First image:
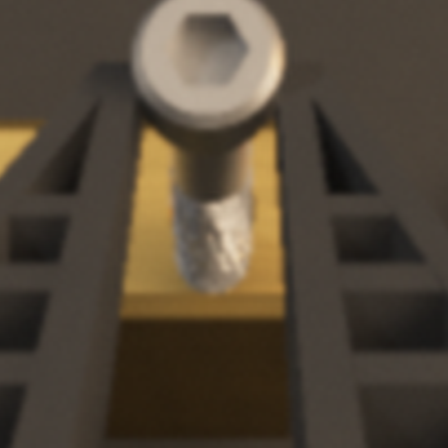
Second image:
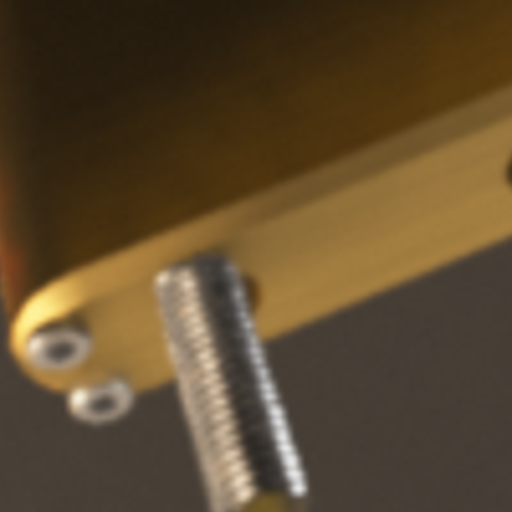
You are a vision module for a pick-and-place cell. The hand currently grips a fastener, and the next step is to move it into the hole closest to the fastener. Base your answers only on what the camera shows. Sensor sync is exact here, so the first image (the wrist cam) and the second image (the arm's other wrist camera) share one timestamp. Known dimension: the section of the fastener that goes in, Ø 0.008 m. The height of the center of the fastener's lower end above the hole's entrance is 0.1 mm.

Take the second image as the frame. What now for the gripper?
Shift the fastener 1 mm right and 5 mm to the far side. Then slide it straight in.
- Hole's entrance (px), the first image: (212, 208)
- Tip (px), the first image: (213, 255)
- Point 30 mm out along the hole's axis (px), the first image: (209, 89)
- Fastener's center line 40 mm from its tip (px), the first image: (208, 94)
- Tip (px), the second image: (196, 279)
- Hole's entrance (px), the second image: (214, 305)
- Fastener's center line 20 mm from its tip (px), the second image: (248, 464)
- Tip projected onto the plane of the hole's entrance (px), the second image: (196, 278)
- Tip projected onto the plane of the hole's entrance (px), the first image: (213, 256)
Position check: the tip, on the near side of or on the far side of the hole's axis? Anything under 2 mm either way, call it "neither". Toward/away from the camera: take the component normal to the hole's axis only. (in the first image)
Near side
